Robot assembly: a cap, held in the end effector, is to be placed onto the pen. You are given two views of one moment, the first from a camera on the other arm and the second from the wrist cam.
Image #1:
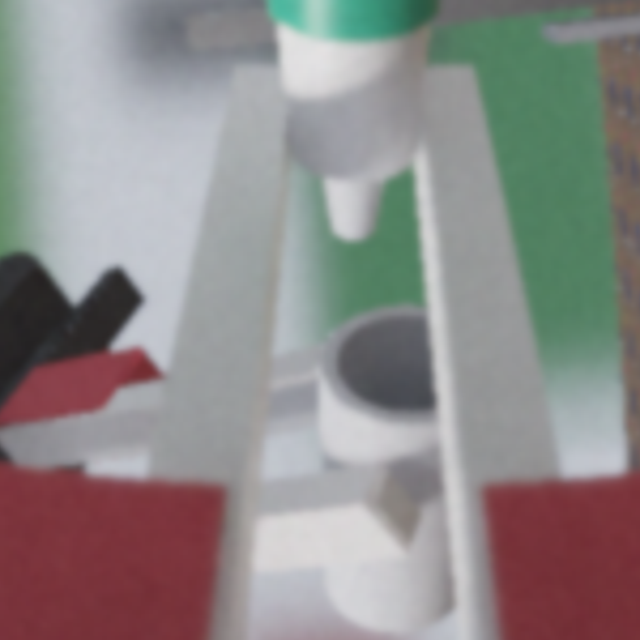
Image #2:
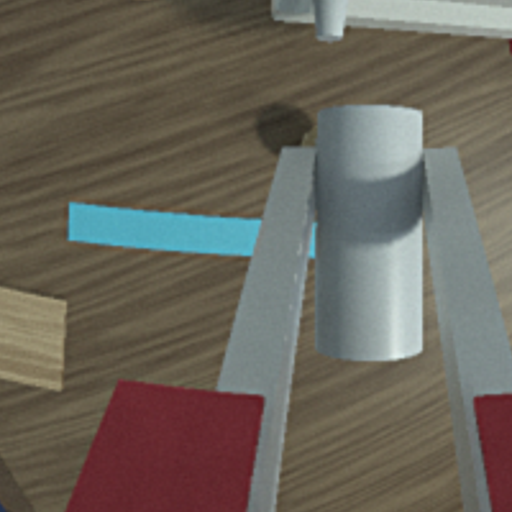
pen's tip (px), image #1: (354, 226)
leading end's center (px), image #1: (407, 361)
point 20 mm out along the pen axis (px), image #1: (354, 349)
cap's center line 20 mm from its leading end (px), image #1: (402, 468)
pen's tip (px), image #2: (329, 38)
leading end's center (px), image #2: (369, 112)
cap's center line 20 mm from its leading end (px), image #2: (369, 216)
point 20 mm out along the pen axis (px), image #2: (326, 146)
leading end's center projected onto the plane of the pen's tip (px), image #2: (370, 50)
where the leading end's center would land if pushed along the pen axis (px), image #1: (411, 280)
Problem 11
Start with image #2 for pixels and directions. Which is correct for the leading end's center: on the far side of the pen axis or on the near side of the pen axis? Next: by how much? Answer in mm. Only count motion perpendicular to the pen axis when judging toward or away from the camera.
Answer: 8 mm to the far side
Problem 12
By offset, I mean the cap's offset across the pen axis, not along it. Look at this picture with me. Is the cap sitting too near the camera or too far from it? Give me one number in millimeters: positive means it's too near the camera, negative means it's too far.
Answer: -8 mm
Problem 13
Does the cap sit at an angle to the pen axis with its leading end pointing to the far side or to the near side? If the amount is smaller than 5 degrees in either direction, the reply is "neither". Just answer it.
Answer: neither
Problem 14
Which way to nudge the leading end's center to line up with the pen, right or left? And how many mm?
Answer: 8 mm left
